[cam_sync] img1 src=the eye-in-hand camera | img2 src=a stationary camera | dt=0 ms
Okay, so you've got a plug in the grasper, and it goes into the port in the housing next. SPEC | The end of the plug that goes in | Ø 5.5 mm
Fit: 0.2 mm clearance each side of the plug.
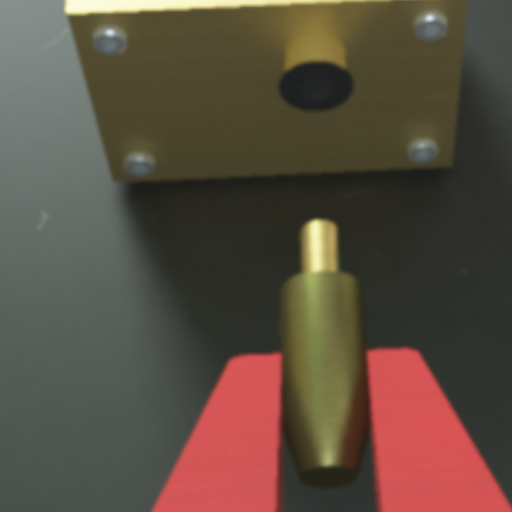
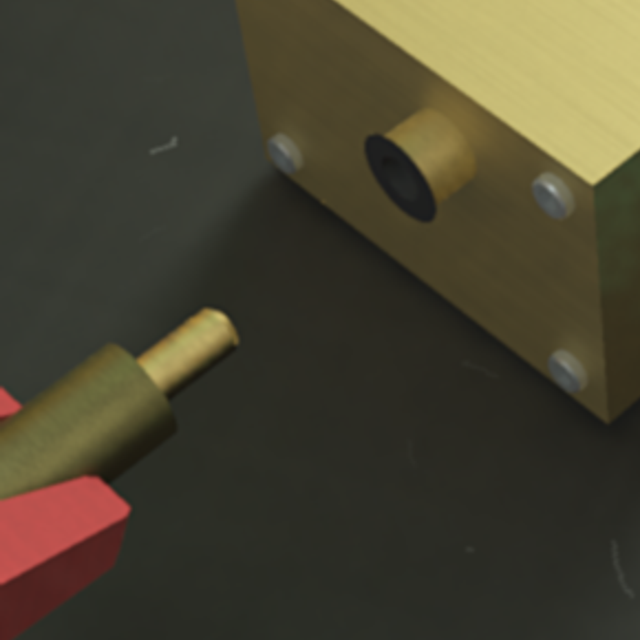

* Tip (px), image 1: (319, 227)
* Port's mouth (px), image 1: (316, 86)
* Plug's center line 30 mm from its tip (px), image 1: (326, 416)
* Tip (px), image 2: (225, 325)
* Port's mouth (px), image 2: (400, 178)
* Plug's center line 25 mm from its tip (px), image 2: (28, 473)
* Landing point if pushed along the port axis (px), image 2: (399, 196)
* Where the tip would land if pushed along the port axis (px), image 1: (313, 101)

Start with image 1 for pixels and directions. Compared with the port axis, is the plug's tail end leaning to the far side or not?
Yes

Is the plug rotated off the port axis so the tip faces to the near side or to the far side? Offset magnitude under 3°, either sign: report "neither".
neither

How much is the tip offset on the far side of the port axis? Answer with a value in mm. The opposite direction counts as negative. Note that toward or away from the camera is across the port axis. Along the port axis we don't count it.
3.4

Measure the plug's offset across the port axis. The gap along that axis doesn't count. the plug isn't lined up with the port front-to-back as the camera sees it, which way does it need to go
forward, toward the camera

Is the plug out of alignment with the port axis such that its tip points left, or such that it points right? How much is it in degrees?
Right, 1°
